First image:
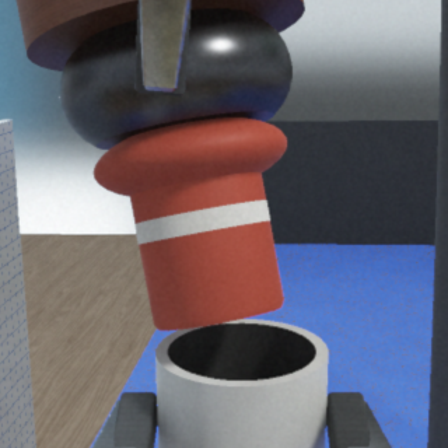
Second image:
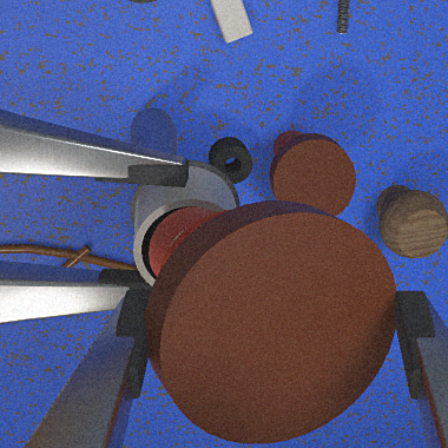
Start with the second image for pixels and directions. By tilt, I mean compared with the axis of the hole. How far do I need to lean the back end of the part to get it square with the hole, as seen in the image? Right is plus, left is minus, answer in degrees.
-16.8°

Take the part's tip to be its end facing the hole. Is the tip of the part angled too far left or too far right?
Too far left

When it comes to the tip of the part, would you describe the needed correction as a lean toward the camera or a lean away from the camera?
Toward

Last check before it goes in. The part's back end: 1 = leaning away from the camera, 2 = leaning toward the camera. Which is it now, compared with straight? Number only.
2

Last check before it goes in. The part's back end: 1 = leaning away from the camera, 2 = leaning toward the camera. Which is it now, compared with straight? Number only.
2

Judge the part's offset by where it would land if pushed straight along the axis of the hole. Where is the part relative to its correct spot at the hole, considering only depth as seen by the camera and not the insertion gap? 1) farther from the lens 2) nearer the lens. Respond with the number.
2

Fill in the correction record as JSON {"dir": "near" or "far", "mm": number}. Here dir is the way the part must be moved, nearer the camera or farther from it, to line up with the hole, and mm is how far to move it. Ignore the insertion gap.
{"dir": "far", "mm": 4.1}
